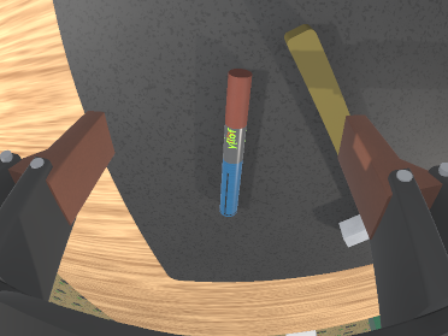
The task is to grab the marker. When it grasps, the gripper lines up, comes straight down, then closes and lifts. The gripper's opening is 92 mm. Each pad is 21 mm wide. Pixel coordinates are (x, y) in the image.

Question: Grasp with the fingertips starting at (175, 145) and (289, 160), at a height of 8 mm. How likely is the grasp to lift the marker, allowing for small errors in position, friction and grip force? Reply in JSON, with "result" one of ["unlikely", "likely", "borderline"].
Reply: {"result": "likely"}
